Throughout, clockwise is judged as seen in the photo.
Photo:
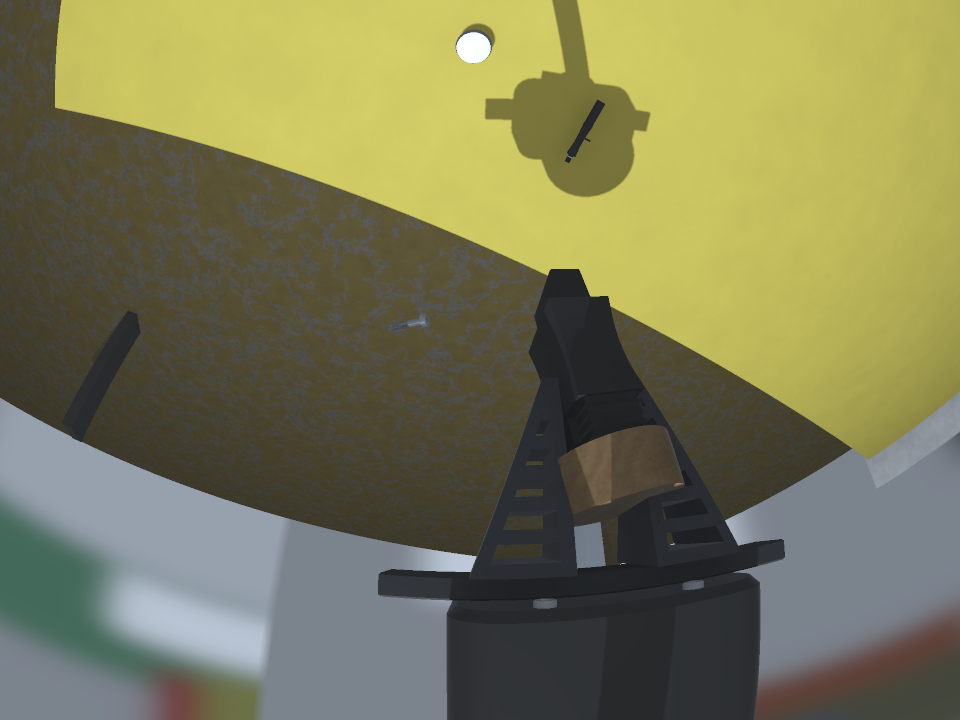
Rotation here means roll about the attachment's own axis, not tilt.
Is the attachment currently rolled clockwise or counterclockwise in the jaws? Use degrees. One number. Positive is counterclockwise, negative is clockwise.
-6

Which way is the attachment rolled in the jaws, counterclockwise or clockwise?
Clockwise
